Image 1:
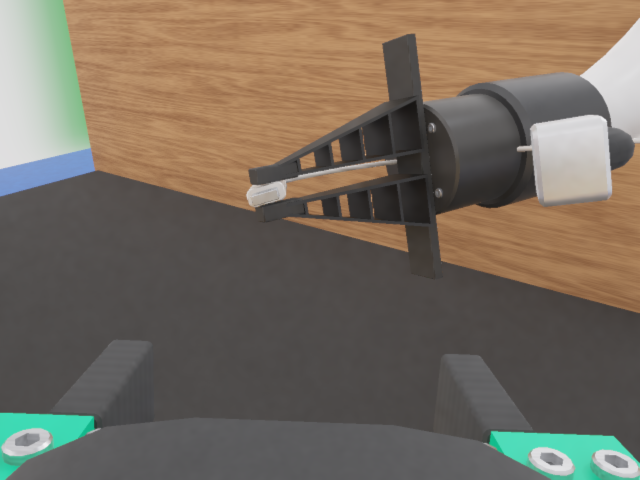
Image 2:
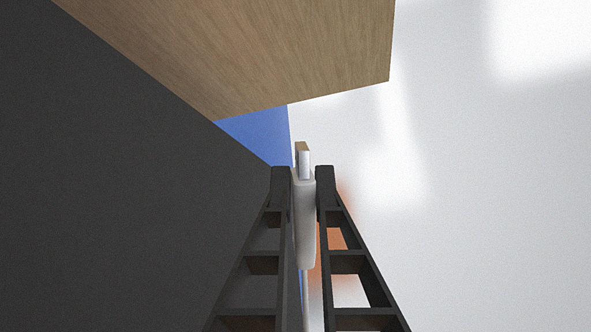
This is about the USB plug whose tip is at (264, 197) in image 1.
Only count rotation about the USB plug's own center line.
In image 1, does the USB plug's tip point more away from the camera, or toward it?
Toward
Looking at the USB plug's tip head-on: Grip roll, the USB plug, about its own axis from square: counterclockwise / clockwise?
Counterclockwise
